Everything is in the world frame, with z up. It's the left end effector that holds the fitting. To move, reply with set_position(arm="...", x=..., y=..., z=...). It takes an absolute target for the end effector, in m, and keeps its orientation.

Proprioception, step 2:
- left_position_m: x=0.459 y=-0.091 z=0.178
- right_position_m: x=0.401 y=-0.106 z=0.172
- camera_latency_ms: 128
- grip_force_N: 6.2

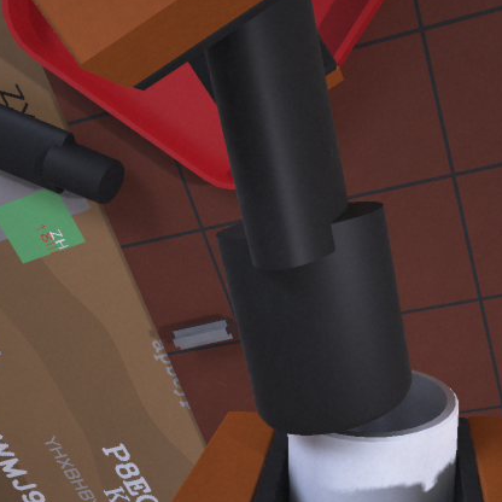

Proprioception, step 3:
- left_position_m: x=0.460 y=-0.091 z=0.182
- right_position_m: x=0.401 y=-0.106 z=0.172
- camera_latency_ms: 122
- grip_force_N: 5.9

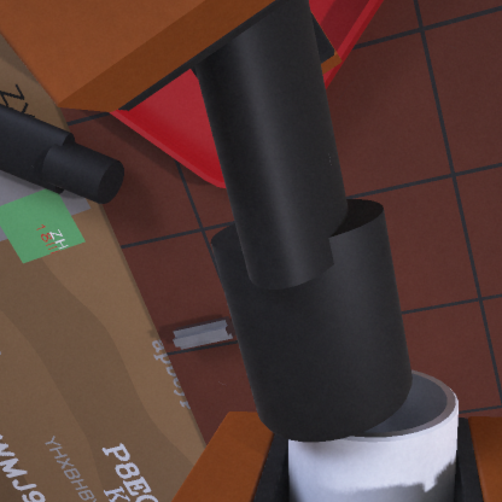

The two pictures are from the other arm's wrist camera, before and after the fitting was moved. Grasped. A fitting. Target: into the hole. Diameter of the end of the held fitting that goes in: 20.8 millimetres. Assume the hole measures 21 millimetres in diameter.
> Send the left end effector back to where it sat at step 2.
set_position(arm="left", x=0.459, y=-0.091, z=0.178)
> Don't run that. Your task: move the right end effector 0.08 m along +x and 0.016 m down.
set_position(arm="right", x=0.481, y=-0.106, z=0.156)
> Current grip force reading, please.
5.9 N
